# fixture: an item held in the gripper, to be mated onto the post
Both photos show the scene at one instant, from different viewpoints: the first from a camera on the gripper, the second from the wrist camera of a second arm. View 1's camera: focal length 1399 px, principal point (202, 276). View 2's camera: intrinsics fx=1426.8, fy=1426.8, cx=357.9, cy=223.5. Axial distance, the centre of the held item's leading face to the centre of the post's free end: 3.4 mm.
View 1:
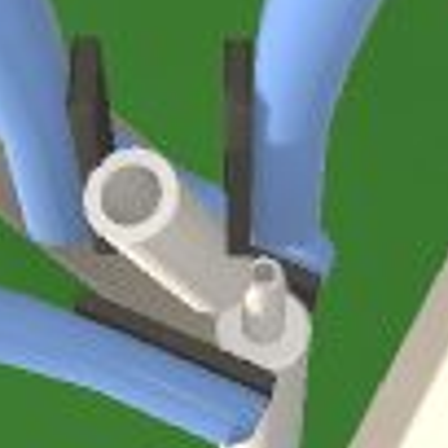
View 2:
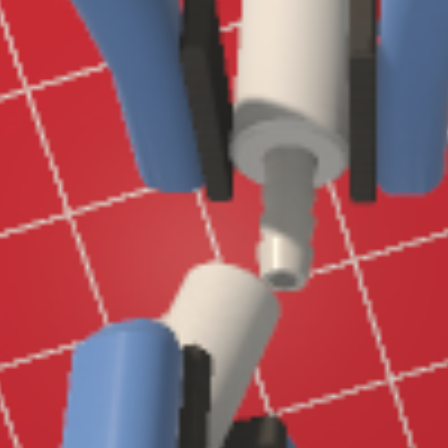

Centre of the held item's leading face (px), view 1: (215, 274)
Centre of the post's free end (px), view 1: (263, 273)
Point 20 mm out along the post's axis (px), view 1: (266, 170)
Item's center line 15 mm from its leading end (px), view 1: (172, 234)
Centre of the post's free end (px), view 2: (284, 280)
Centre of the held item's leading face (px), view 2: (234, 293)
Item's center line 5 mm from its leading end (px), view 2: (211, 343)
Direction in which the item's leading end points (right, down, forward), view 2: [0.31, -0.73, 0.61]
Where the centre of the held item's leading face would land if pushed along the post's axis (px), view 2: (237, 257)
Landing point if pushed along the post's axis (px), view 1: (215, 289)
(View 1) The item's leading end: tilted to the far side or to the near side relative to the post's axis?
Far side
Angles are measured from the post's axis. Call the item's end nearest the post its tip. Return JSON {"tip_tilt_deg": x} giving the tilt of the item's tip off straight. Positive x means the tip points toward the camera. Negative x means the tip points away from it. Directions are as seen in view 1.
{"tip_tilt_deg": -13}
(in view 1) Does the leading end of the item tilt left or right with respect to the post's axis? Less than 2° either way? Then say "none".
Right
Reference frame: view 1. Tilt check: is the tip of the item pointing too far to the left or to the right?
right
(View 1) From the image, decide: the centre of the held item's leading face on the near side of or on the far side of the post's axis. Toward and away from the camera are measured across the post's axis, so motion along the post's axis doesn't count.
Near side
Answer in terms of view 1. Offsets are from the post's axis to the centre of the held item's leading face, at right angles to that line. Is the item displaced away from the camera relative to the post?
No
